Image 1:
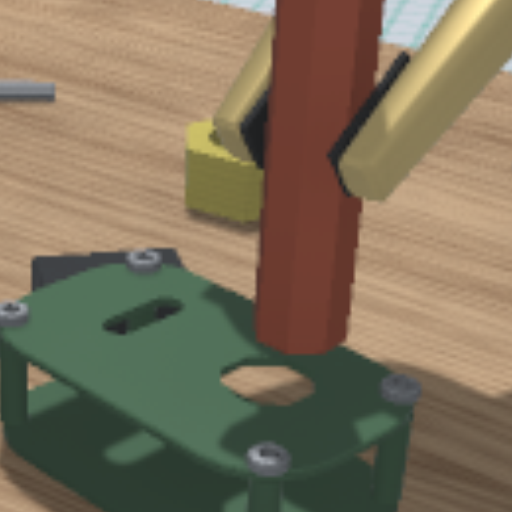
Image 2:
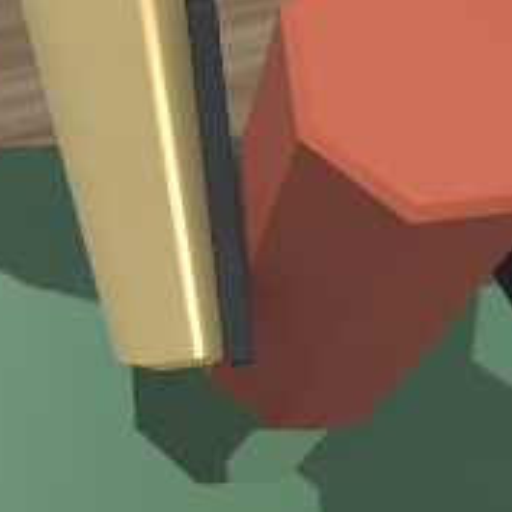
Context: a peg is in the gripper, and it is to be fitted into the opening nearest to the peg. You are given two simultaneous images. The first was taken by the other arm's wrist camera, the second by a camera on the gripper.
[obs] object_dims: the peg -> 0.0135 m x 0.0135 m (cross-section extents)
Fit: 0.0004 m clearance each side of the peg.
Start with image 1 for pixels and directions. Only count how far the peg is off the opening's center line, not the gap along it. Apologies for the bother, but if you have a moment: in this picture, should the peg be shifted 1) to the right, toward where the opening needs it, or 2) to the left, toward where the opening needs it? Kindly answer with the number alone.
2
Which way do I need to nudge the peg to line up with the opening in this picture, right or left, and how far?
Left, 4.2 mm
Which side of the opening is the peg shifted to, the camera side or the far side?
The camera side, 1.2 mm.
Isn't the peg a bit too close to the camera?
Yes
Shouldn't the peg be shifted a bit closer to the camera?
No
